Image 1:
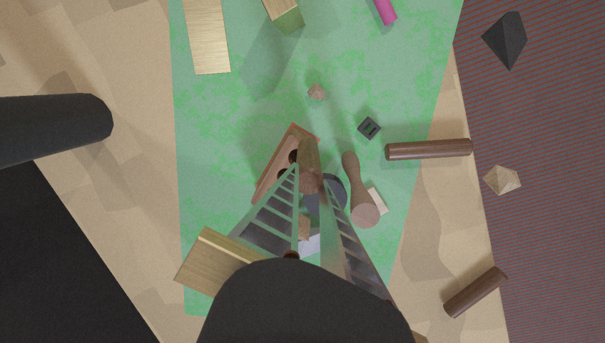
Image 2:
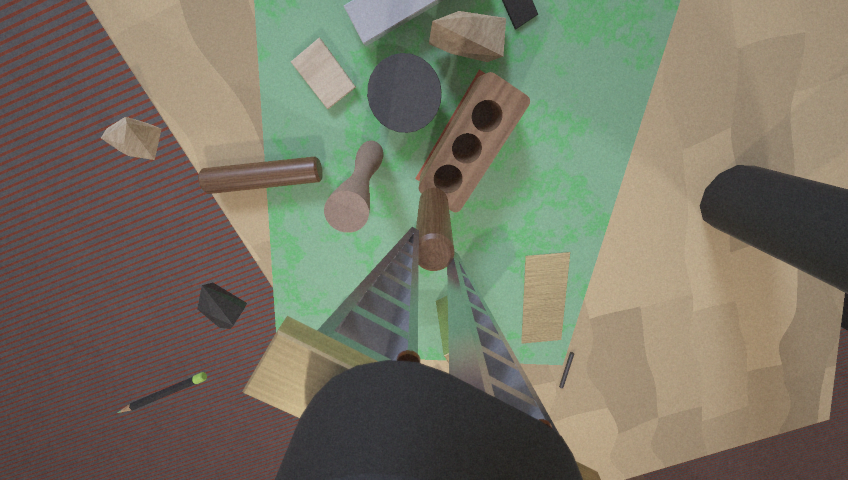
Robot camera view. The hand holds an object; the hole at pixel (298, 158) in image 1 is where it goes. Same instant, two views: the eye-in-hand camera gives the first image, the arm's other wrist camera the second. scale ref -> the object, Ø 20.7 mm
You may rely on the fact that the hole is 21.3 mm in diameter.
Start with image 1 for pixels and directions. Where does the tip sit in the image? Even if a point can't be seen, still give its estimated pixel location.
(307, 147)

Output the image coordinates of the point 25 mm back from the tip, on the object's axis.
(308, 154)

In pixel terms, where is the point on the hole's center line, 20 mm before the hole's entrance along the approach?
(297, 164)

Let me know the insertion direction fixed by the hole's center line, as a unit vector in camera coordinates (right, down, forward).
[0.01, -0.36, 0.93]

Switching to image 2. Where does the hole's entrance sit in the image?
(448, 179)

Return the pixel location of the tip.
(433, 200)

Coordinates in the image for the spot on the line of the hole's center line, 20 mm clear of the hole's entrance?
(449, 185)

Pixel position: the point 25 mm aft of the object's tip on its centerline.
(433, 211)

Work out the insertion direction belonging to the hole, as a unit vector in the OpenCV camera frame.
[0.01, -0.36, 0.93]

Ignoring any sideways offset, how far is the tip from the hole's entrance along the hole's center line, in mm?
Can't tell exactly from this far: roughly 0 to 22 mm. A closer look would settle it.

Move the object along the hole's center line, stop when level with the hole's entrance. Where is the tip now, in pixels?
(433, 198)

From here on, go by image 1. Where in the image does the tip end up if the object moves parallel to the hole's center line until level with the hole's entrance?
(307, 145)

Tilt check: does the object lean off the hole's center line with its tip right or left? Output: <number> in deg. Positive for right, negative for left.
-0.2

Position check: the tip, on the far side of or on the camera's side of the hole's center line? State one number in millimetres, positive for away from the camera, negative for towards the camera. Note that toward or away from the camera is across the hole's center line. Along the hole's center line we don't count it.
-15.0

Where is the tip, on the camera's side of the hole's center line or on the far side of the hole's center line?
camera's side

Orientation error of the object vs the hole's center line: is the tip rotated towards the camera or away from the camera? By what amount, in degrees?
1.1° away
